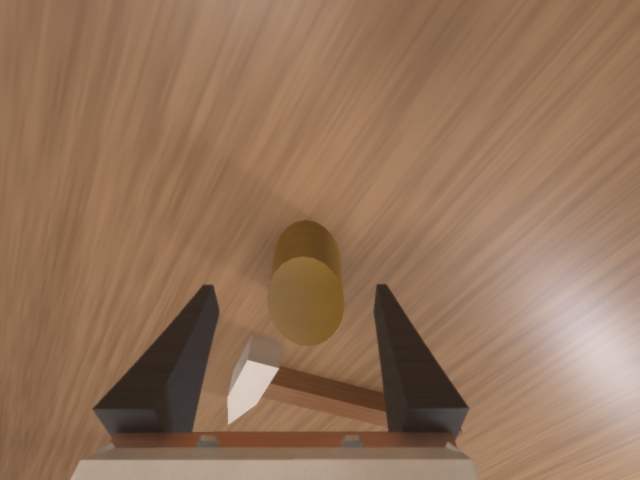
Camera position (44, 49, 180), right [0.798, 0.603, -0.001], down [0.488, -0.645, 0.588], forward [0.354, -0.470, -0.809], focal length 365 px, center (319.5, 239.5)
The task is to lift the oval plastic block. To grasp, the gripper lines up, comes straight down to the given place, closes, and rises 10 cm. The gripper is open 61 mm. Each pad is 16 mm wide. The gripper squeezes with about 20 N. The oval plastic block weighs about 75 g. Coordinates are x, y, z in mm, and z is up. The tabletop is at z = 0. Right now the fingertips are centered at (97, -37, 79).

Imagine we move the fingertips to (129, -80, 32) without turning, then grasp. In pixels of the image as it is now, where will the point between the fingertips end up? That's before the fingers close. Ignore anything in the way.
(302, 305)

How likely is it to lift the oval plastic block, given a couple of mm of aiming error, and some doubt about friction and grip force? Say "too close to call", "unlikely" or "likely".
too close to call

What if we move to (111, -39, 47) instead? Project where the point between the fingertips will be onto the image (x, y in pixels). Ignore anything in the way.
(321, 264)

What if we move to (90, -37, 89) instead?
(277, 309)

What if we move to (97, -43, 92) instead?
(284, 333)

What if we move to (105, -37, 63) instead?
(312, 278)
